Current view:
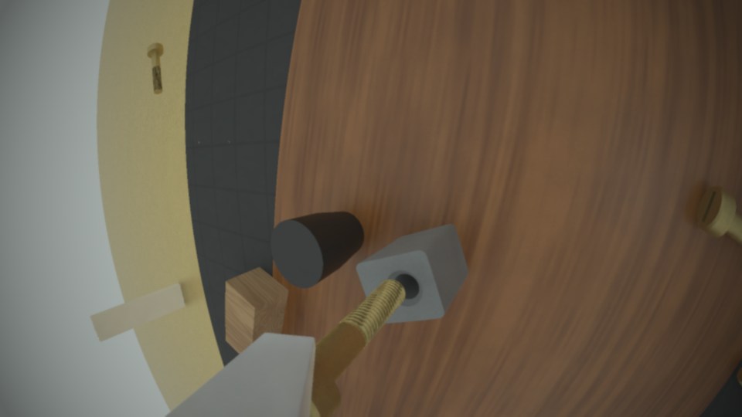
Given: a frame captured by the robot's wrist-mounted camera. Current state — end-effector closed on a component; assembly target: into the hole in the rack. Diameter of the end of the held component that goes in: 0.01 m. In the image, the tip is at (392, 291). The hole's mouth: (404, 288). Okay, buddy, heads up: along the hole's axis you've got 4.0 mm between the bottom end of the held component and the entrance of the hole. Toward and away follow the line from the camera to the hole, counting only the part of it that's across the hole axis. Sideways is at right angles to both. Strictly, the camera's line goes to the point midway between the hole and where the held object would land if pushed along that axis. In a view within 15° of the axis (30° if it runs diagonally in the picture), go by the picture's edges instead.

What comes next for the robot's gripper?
Tilt the component's back end 3° toward the top of the picture and 2° away from the viewer, pivoting on its tip. Shift the component 2.1 mm toward the bottom of the picture and 1.5 mm toward the viewer. Then guide it straight in.
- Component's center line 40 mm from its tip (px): (329, 357)
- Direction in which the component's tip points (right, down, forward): [0.44, -0.19, 0.88]
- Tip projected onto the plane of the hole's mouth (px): (397, 287)
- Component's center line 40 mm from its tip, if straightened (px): (321, 354)
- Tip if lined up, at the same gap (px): (399, 293)
